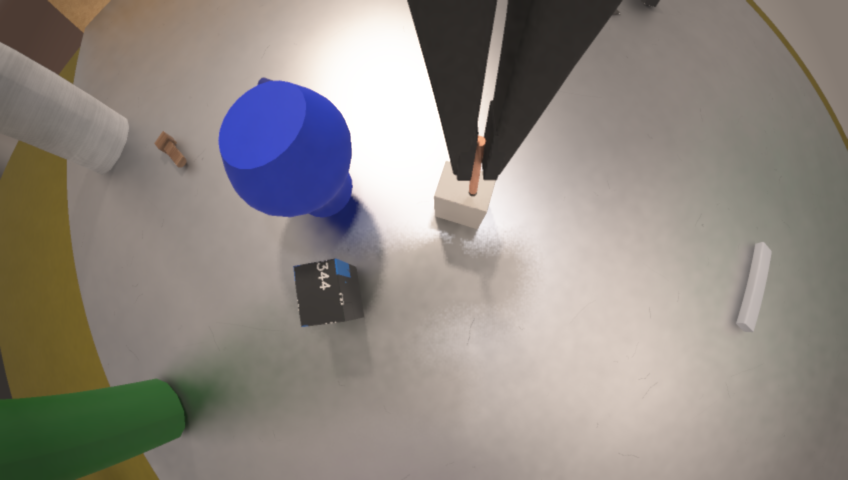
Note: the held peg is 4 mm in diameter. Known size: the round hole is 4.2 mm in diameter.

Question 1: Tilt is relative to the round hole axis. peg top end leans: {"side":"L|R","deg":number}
{"side":"L","deg":3}
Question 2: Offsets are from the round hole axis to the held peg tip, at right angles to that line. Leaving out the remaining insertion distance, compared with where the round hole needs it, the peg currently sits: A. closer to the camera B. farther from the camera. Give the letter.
A
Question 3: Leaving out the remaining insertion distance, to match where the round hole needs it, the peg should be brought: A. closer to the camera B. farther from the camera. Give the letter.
B
